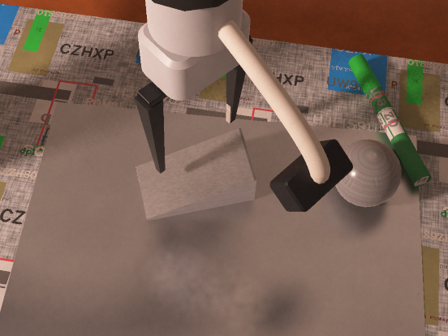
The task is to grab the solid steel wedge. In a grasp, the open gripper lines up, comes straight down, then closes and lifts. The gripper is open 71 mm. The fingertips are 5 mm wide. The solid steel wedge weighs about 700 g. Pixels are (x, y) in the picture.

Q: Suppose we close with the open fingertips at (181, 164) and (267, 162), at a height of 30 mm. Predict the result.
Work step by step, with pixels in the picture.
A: Way in: clear.
The fingers overlap it by 3 mm from their tips.
They meet a corner or a slope.
That's too steep for friction to hold.
Answer: It slips out of the fingers as they lift.
